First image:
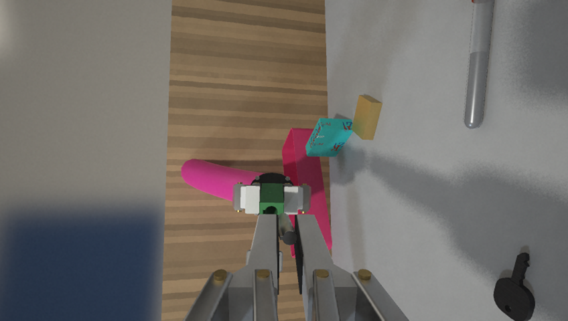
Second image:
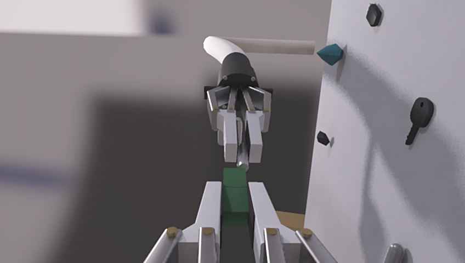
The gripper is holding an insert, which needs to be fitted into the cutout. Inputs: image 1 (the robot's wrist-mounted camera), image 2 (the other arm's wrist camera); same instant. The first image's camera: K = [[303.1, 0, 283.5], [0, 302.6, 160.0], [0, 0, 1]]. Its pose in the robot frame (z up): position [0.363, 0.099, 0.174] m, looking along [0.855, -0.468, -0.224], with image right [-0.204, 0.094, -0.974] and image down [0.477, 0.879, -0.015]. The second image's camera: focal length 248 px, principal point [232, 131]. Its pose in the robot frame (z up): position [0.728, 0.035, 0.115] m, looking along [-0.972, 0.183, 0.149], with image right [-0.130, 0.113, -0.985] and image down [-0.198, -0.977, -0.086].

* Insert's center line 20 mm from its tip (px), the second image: [243, 155]
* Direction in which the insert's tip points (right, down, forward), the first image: [-0.09, -0.05, 0.99]
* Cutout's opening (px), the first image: [271, 212]
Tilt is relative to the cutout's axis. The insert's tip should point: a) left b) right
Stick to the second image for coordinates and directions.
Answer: b
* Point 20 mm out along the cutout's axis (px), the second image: [233, 157]
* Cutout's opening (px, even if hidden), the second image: [234, 175]
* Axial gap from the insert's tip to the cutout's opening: 7.6 mm
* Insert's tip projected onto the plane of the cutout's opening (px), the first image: [282, 213]
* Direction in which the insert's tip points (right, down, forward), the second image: [-0.03, 0.35, -0.94]
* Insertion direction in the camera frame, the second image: [0.01, 0.53, -0.85]
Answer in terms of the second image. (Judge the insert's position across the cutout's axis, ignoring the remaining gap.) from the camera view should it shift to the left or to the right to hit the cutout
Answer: to the left
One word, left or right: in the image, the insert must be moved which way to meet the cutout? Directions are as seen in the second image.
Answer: left
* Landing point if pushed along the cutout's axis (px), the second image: [244, 174]
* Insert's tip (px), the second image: [243, 167]
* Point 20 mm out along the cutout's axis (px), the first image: [271, 226]
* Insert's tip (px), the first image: [283, 218]
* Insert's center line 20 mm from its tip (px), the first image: [286, 227]
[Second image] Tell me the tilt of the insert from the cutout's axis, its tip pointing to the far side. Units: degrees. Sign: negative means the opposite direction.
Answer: -11.8
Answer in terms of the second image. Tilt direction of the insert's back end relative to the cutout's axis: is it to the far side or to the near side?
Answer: Far side
